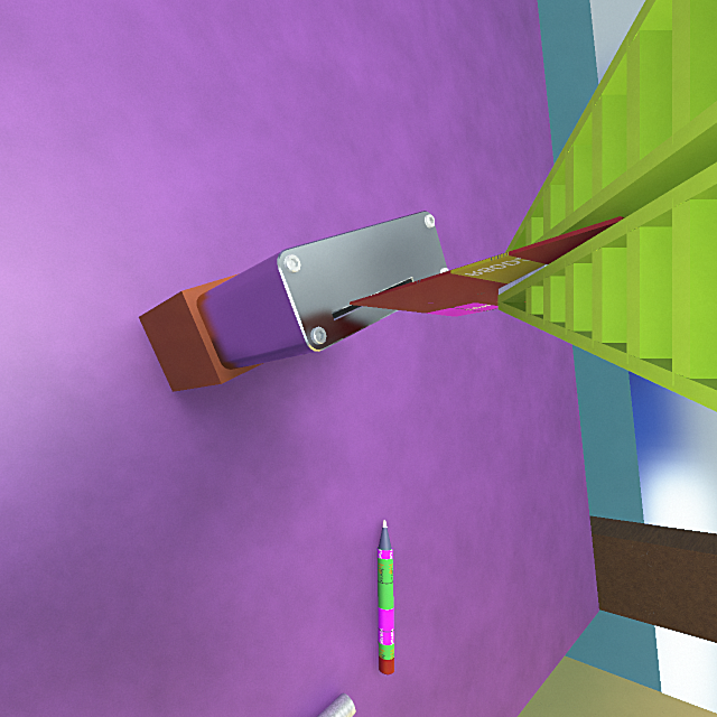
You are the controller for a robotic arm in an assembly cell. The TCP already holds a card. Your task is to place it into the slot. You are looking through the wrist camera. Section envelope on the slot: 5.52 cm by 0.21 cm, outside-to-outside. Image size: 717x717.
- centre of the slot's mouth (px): (377, 296)
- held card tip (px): (406, 310)
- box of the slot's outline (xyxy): [333, 277, 413, 318]
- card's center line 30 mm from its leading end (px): (469, 295)
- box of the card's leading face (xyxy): [352, 302, 452, 316]
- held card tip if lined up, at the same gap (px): (400, 289)
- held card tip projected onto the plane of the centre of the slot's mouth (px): (383, 316)

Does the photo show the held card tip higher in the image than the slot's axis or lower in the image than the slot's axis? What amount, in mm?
lower, 8.4 mm

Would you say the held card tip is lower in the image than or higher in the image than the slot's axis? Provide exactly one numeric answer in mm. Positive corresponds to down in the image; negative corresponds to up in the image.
8.4

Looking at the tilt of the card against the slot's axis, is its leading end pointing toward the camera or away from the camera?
away

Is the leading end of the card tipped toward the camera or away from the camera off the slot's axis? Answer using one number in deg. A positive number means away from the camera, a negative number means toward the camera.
12

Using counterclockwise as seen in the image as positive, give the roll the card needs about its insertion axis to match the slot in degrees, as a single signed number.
24

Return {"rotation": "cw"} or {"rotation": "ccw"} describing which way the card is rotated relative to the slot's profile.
{"rotation": "cw"}

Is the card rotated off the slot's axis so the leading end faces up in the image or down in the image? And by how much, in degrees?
0°
